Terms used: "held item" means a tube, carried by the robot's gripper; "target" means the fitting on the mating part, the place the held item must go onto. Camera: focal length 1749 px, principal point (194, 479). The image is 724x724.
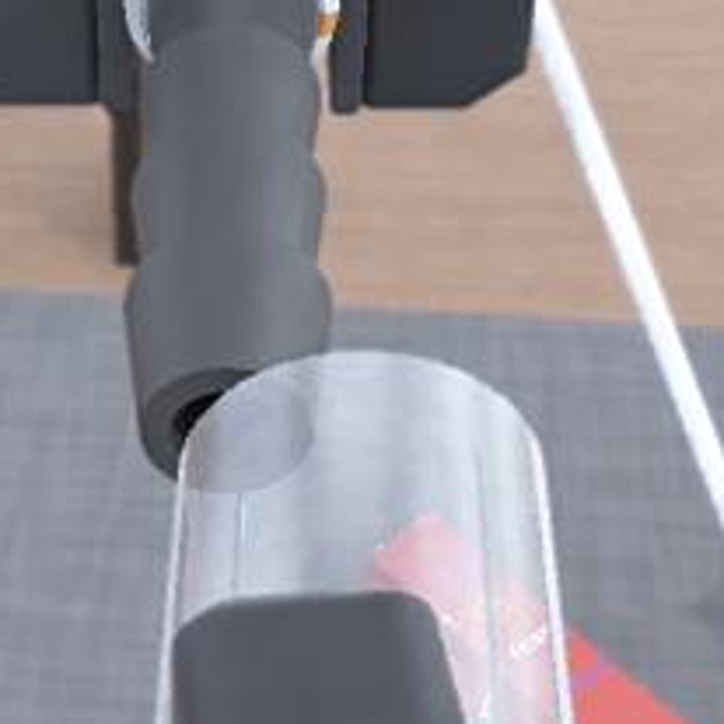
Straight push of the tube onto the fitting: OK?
No. Swing the tube's back end 2.1 deg to the right, pivoting on its leading end. Move the tube 4.0 mm to the left. Then slide it straight on.
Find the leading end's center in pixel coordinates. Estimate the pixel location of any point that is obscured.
(359, 480)
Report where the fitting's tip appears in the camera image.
(226, 432)
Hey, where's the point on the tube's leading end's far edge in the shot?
(357, 597)
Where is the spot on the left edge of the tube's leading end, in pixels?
(179, 479)
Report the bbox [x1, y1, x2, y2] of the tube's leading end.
[180, 344, 542, 597]
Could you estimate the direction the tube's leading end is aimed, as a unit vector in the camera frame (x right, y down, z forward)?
[0.06, -0.71, 0.70]
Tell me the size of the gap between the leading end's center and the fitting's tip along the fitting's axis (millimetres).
1.8 mm
